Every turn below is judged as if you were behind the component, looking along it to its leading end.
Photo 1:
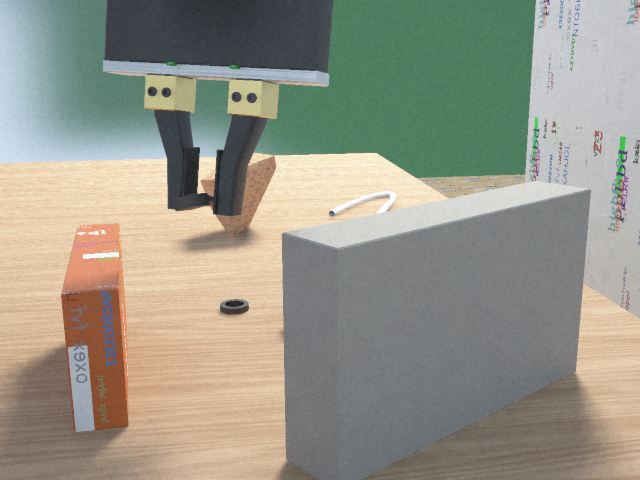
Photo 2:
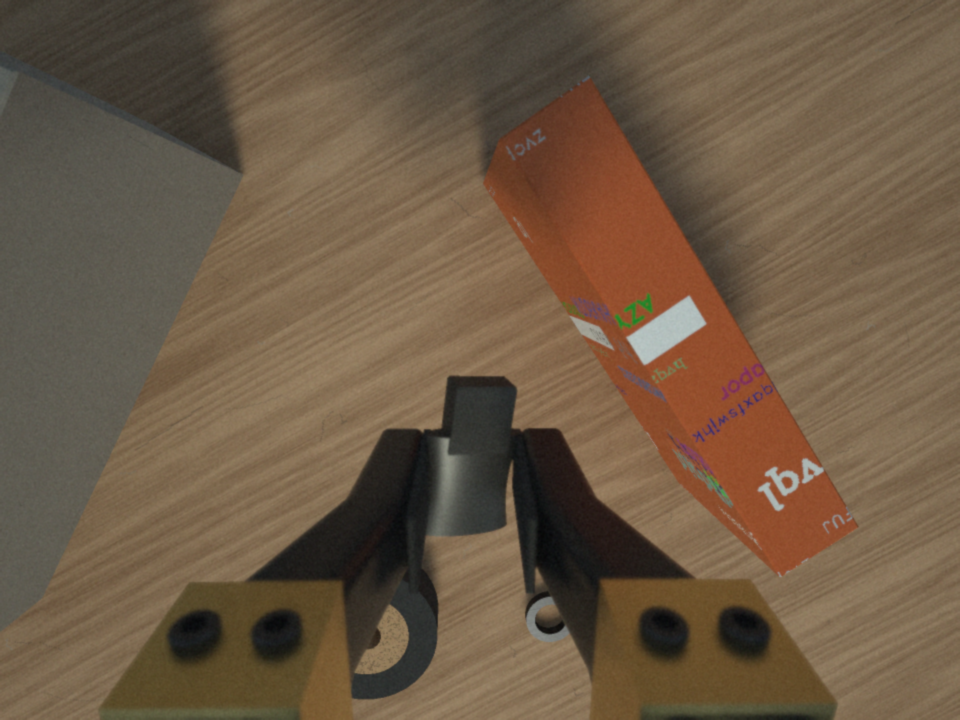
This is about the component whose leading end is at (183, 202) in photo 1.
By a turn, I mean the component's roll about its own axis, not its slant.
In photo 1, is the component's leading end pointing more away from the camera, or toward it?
Toward

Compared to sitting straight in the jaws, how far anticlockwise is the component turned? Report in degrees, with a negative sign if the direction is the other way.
-19

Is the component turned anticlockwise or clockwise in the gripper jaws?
Clockwise
